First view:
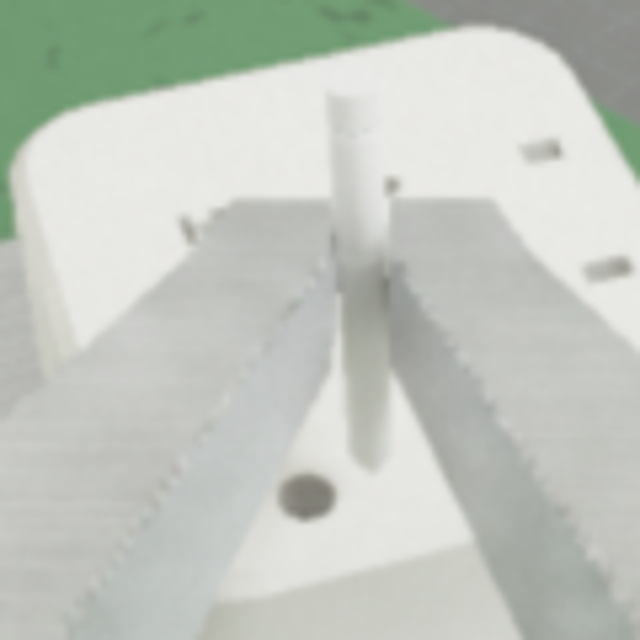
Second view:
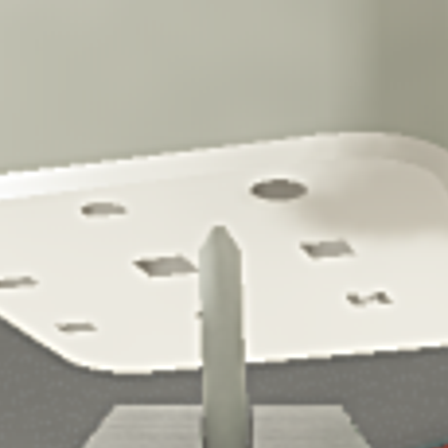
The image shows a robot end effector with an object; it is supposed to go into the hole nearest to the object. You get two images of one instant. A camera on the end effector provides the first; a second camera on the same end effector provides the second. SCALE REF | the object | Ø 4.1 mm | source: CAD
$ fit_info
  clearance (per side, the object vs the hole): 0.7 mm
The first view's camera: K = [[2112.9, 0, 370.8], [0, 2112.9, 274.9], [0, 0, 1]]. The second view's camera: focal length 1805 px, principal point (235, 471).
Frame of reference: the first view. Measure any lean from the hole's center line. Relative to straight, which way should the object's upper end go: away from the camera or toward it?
Its upper end should go toward the camera.

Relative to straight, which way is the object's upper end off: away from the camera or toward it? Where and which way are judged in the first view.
Its upper end is off away from the camera.

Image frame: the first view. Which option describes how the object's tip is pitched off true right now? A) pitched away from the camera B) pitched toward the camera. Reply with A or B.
B

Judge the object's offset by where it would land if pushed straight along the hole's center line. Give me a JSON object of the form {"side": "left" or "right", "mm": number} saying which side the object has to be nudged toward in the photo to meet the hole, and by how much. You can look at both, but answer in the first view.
{"side": "left", "mm": 5.7}

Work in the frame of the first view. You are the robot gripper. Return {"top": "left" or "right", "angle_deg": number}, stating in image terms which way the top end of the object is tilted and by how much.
{"top": "left", "angle_deg": 2}

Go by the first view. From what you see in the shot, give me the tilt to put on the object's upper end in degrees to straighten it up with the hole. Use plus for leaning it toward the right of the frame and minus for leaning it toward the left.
2°

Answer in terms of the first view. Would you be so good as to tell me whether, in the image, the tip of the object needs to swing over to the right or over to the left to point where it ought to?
It needs to swing 2° over to the left.
